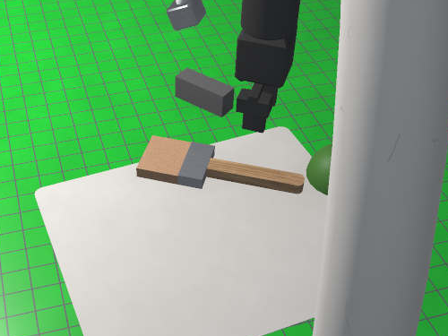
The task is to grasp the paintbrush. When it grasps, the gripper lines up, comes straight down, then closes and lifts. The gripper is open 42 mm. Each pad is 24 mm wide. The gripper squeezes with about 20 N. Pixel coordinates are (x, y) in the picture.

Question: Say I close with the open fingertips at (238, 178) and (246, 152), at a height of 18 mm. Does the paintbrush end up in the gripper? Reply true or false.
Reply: false
